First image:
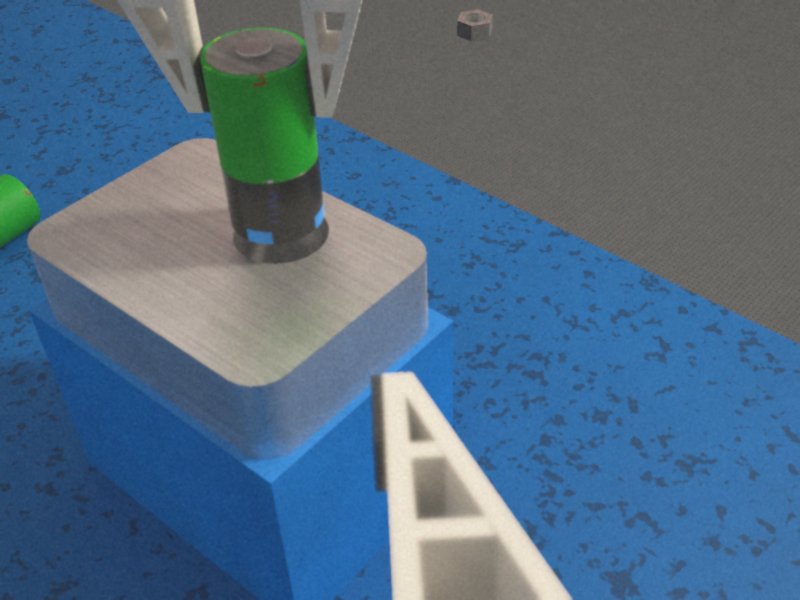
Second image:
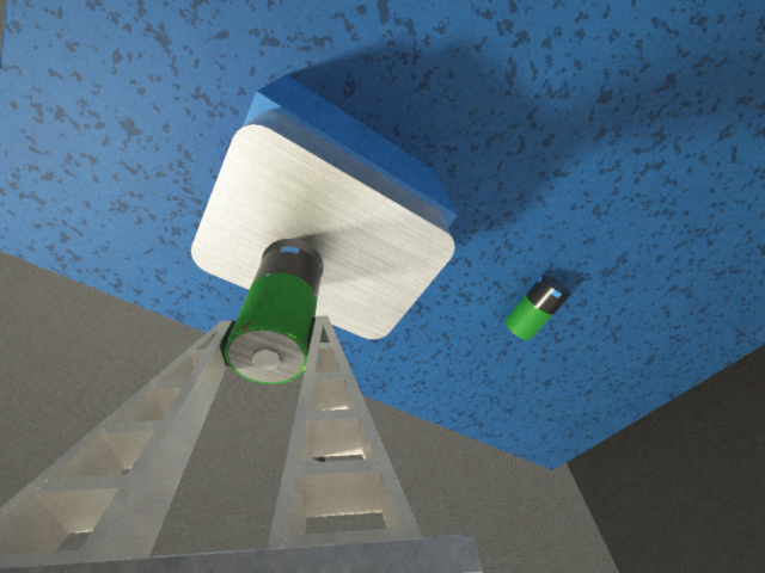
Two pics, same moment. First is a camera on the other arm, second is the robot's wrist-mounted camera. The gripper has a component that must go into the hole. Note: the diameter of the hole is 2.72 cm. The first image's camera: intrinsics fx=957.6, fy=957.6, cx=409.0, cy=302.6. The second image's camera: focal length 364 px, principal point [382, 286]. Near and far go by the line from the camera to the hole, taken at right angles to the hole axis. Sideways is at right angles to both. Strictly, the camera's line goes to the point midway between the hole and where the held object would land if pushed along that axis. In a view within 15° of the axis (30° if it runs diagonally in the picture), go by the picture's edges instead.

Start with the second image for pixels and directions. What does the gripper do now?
It's lined up and straight, so push it straight in.
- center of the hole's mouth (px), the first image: [281, 232]
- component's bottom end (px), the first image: [277, 216]
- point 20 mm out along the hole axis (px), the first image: [272, 174]
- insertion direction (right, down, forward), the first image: [0.03, 0.74, 0.67]
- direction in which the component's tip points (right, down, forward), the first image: [0.02, 0.74, 0.67]
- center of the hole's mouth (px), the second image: [292, 265]
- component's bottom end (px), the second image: [290, 272]
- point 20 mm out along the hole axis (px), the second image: [285, 292]
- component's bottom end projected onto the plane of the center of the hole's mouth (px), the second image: [292, 265]
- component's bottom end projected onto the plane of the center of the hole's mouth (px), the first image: [280, 233]
